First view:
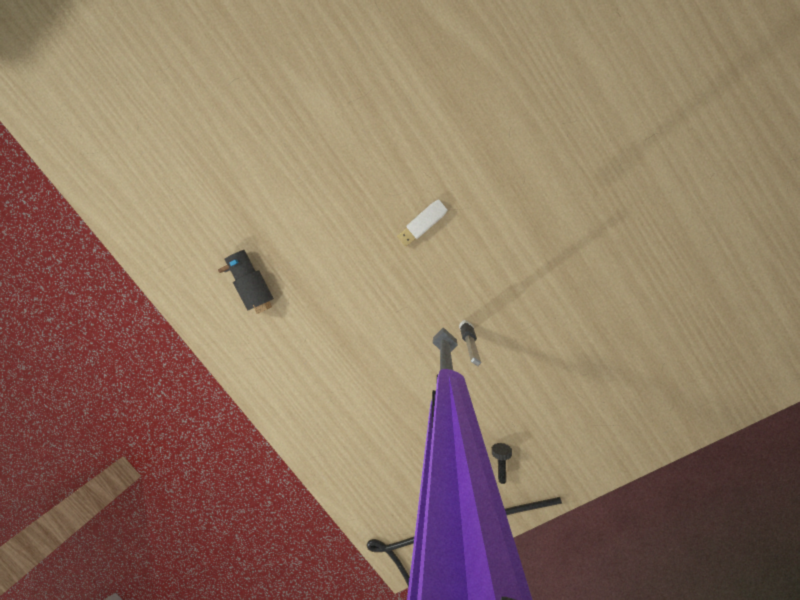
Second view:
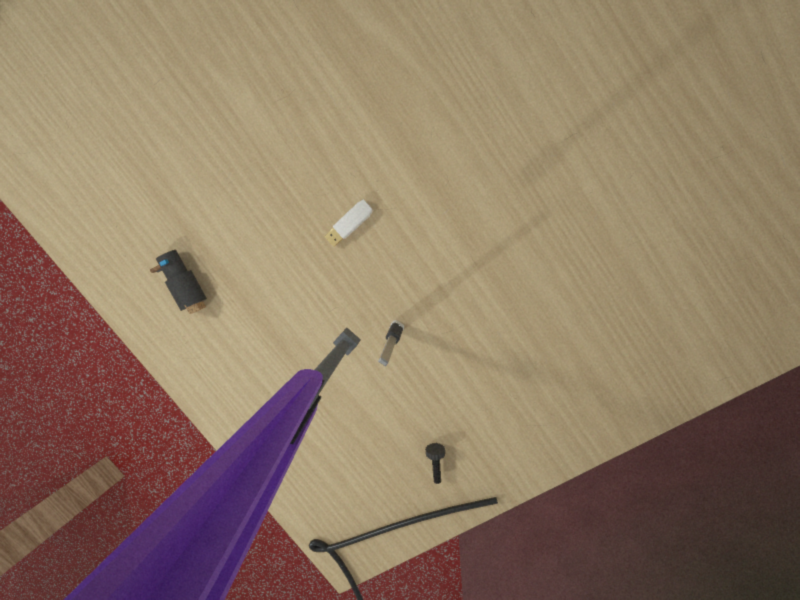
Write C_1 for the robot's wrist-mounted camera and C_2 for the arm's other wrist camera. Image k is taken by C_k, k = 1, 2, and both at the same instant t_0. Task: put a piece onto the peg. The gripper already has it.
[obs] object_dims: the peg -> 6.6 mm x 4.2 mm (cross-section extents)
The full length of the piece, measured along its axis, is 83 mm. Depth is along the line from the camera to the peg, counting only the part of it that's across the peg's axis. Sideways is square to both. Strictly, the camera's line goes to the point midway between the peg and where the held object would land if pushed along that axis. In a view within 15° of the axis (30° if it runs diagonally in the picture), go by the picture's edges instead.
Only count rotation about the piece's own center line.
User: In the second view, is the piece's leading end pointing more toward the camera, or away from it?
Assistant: away

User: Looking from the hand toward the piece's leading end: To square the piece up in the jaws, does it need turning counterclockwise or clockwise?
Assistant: counterclockwise

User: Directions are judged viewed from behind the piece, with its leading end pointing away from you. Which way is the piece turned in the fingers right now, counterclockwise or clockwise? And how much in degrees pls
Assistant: clockwise, 29°
